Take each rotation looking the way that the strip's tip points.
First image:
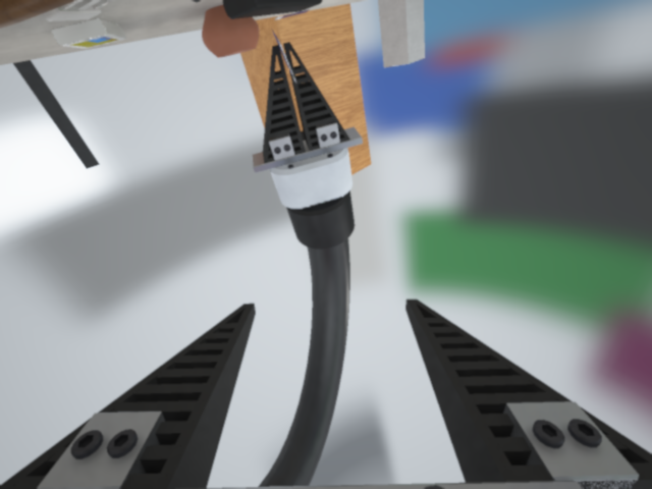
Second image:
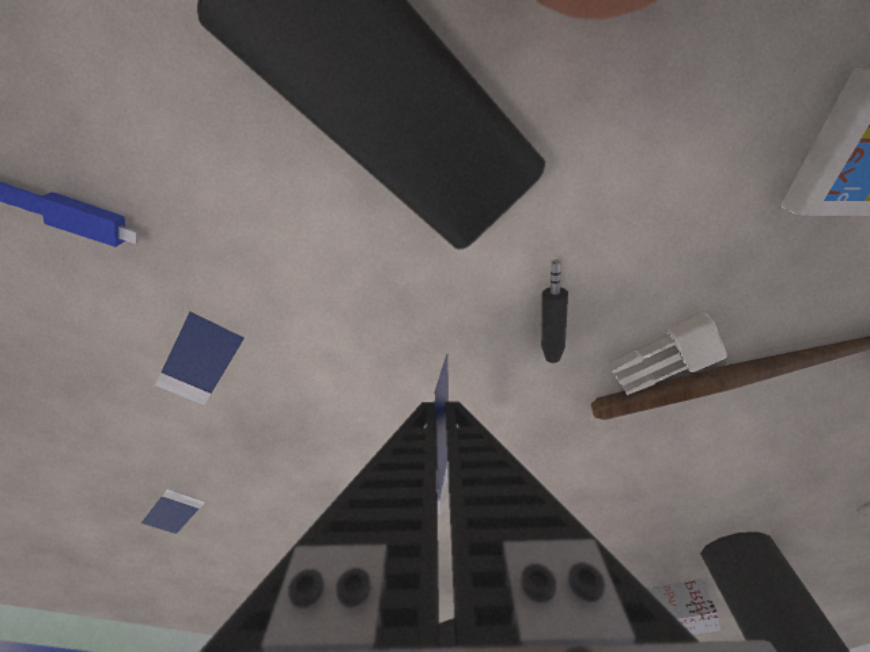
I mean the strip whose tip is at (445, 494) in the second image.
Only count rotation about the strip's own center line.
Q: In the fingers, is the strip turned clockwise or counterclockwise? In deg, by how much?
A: clockwise, 10.7 degrees
